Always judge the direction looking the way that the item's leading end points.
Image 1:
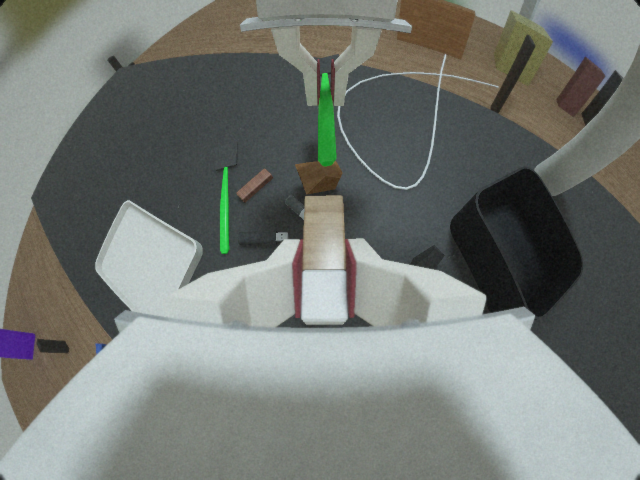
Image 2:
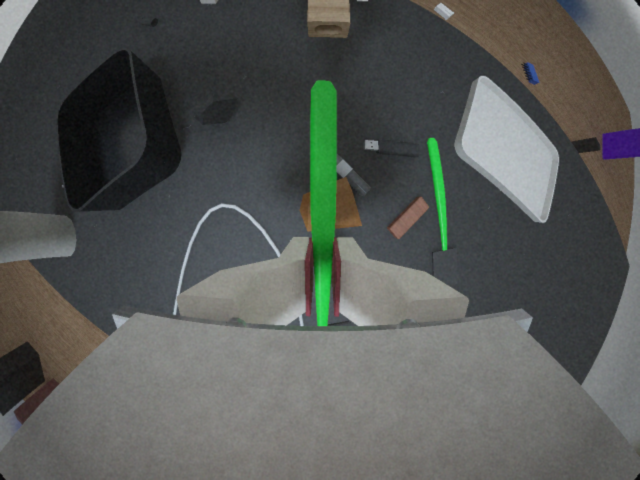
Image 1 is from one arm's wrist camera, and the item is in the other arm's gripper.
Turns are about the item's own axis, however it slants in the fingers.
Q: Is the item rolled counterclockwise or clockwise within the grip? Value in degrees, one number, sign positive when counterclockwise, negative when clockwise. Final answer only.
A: -17
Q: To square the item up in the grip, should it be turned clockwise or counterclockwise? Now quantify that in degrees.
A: 17° counterclockwise
